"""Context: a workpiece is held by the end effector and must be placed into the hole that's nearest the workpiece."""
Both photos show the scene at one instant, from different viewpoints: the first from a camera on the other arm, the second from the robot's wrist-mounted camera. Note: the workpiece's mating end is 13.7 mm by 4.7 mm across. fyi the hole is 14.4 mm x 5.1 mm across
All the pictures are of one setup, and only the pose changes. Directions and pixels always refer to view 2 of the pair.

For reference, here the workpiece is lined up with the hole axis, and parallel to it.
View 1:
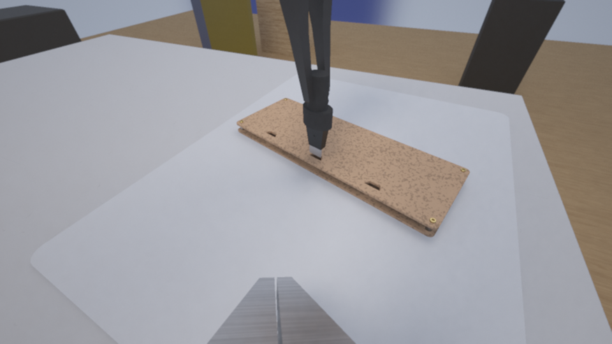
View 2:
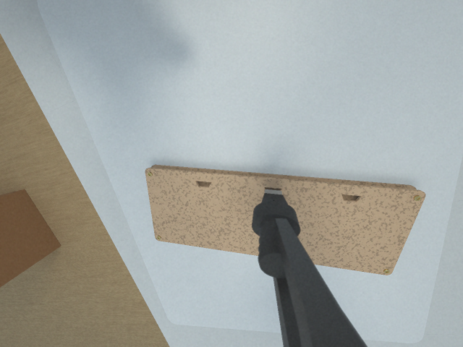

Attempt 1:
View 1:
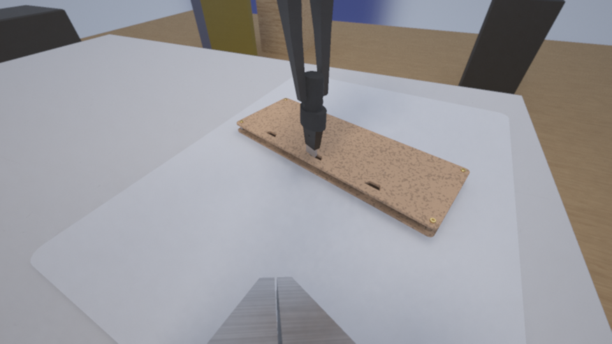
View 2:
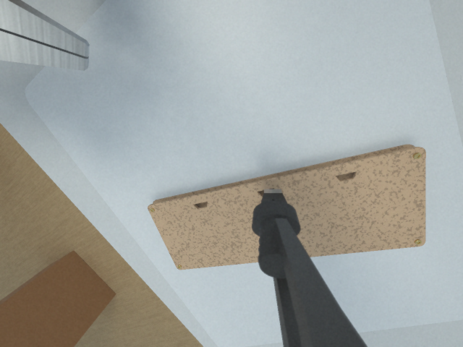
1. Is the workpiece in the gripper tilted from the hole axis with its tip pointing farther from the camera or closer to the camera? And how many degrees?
1° closer
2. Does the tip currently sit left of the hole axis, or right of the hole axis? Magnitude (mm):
5 mm right
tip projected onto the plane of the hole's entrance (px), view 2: [272, 191]
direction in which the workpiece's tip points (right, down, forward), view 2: [0.17, -0.35, 0.92]
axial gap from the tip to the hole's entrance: 0 mm
